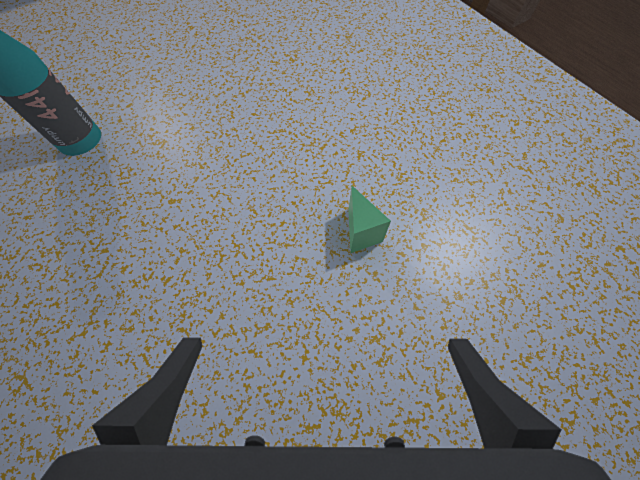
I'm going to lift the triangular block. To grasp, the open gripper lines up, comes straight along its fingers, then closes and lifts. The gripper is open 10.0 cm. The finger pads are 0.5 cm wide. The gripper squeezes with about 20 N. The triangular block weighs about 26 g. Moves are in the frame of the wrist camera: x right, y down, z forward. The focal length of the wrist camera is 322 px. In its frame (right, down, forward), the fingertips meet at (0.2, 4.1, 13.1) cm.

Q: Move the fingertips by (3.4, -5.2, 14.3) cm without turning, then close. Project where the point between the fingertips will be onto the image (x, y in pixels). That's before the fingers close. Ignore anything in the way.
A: (361, 227)

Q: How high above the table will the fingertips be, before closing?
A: 2.7 cm

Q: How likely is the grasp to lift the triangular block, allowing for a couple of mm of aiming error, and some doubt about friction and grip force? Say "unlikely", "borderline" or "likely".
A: likely
